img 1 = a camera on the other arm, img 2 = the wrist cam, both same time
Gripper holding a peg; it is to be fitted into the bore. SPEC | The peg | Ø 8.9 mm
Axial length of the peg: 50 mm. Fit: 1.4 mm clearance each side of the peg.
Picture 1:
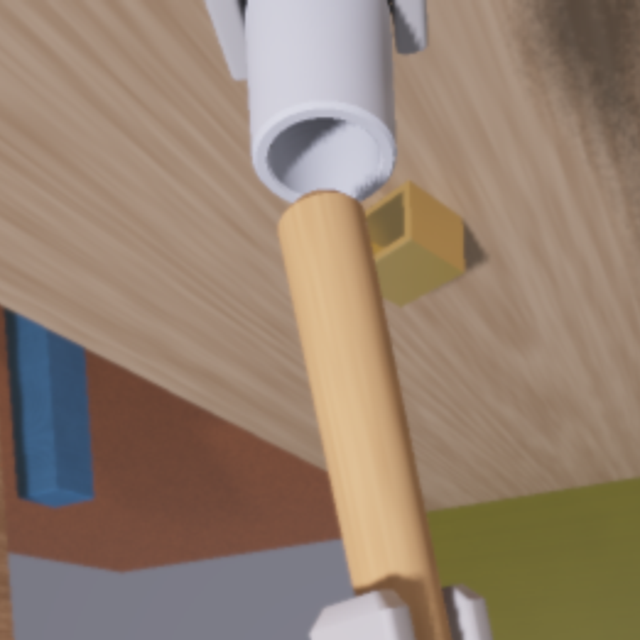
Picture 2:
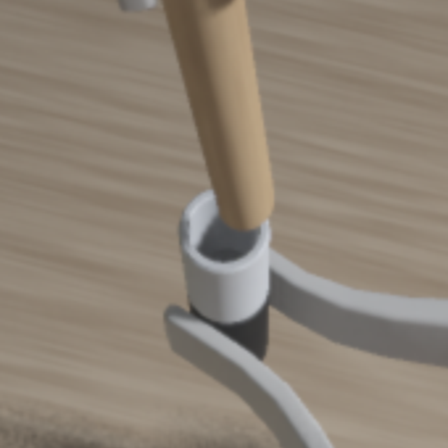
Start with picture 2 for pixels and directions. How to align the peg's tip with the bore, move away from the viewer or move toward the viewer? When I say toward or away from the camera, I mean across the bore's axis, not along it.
Away
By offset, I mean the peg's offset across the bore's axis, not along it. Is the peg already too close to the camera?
Yes
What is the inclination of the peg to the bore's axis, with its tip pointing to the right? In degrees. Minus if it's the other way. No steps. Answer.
7.0
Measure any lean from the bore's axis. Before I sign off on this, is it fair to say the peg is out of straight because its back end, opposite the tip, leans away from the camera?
No
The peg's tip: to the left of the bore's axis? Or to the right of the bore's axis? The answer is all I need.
Right
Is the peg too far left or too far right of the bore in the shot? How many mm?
Right, 3.9 mm
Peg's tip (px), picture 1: (319, 211)
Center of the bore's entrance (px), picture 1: (325, 163)
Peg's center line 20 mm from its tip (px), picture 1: (360, 413)
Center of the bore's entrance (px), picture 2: (223, 228)
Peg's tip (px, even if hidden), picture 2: (246, 206)
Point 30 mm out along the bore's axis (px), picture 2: (211, 53)
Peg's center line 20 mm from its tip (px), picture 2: (225, 105)
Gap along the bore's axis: 7.9 mm
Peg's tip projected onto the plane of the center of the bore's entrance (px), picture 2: (247, 243)
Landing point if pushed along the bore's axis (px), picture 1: (315, 128)
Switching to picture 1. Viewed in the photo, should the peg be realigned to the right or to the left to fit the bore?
Right
